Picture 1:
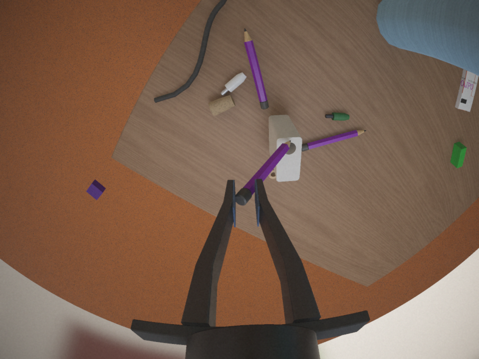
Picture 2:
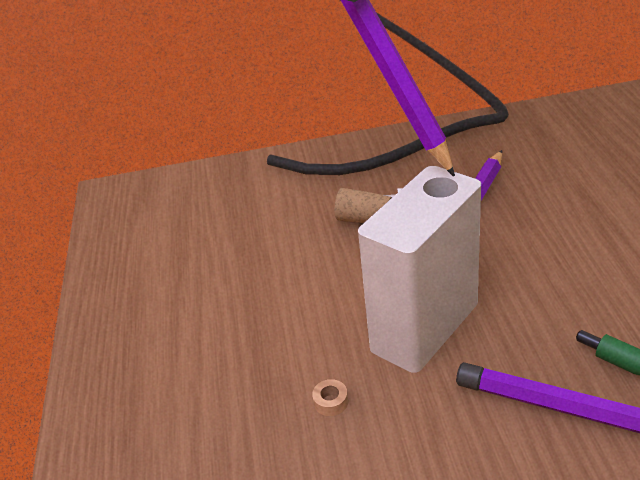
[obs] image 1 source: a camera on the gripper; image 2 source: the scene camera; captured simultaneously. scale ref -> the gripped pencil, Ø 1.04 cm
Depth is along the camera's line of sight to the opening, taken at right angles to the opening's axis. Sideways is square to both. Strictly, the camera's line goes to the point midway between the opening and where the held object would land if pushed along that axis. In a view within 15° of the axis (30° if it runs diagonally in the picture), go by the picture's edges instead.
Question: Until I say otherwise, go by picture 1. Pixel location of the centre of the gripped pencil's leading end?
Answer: (290, 140)
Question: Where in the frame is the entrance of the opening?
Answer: (289, 148)
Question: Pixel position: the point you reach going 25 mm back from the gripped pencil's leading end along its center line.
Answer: (281, 151)
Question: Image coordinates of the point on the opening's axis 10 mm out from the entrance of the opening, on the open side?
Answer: (291, 153)
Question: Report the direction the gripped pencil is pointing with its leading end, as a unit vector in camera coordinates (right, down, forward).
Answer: [0.52, -0.55, 0.66]
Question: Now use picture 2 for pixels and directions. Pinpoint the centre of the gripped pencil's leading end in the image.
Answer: (453, 175)
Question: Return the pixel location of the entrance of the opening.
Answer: (440, 187)
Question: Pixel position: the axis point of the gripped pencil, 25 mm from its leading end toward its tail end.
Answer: (426, 126)
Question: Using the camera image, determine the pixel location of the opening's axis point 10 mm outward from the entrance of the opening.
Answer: (440, 167)
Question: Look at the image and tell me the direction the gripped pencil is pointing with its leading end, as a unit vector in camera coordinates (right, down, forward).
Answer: [0.52, 0.82, 0.26]
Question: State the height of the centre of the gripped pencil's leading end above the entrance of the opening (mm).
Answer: 0.4
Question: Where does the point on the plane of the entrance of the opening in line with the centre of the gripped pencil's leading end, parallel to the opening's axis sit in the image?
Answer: (453, 176)
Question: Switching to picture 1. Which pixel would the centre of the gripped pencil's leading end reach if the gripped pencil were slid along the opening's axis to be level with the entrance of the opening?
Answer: (290, 140)
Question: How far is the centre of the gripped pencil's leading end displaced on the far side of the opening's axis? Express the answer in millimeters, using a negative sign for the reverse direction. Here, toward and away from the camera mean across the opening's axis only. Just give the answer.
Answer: -8.5
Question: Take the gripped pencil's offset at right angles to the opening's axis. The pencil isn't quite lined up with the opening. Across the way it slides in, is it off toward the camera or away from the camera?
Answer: toward
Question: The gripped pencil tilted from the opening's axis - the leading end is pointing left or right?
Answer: Right
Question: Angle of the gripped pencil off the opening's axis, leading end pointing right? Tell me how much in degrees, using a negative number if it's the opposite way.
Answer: +30
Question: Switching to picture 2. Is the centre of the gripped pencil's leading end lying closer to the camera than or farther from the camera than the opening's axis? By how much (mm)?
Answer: 7.7 mm farther
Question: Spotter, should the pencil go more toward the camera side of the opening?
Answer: Yes
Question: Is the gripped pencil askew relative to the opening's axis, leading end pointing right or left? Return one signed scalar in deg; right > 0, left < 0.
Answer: +28
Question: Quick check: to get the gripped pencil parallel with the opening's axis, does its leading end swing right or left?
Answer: Left
